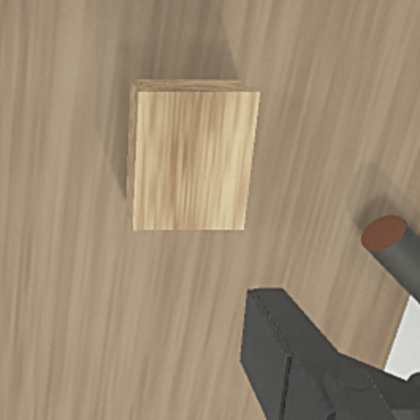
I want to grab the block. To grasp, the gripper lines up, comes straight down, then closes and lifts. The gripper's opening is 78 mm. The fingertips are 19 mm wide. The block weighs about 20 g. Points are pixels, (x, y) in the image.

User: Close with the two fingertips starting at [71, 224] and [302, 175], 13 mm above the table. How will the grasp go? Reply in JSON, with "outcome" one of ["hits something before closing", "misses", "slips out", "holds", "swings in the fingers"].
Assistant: {"outcome": "holds"}
